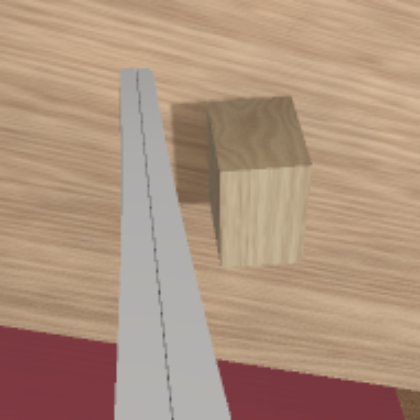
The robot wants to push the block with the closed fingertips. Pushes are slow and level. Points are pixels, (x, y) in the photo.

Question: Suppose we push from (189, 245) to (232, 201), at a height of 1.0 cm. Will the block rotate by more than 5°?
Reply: No
